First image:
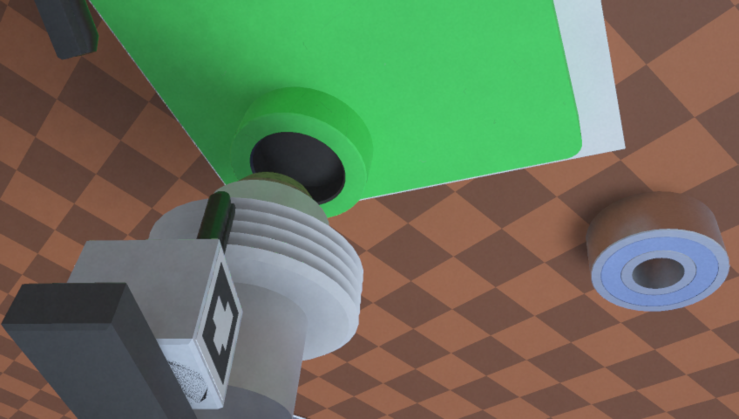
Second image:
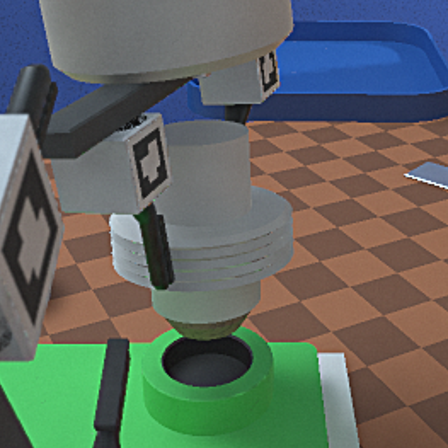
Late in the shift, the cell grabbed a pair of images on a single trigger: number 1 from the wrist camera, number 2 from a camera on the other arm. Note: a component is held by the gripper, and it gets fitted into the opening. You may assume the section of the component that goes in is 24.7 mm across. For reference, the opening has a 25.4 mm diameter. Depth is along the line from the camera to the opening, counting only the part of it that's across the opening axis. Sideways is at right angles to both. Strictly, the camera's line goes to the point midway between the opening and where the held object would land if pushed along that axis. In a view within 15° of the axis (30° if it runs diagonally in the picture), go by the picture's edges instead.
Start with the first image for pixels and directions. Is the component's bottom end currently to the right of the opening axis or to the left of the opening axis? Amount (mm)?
3.3 mm left
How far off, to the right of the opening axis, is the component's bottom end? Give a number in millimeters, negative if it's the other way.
-3.3
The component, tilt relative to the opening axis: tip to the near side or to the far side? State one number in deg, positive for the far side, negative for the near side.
-3
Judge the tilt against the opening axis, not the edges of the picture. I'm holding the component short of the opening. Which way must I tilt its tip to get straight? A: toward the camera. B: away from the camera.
B
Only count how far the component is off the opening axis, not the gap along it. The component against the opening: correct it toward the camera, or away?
away
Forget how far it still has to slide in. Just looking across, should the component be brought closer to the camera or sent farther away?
farther away
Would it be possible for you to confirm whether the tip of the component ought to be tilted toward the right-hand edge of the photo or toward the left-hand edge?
It ought to be tilted toward the right-hand edge.
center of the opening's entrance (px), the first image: (297, 170)
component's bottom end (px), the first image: (273, 197)
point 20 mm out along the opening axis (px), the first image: (278, 223)
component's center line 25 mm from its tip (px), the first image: (253, 281)
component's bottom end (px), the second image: (208, 323)
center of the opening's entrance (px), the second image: (207, 357)
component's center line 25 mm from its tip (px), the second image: (203, 239)
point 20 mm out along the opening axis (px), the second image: (205, 298)
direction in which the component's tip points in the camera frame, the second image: [0.04, 0.97, 0.25]
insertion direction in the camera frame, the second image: [0.01, 0.93, 0.36]
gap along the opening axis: 14.3 mm
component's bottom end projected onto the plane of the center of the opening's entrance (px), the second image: (209, 366)
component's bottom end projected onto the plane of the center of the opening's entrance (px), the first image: (288, 160)
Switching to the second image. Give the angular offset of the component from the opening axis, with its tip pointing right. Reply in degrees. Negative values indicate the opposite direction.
1
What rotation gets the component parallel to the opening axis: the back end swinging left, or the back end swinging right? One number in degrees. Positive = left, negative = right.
-1
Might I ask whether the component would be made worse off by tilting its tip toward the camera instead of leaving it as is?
Yes
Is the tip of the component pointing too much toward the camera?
Yes
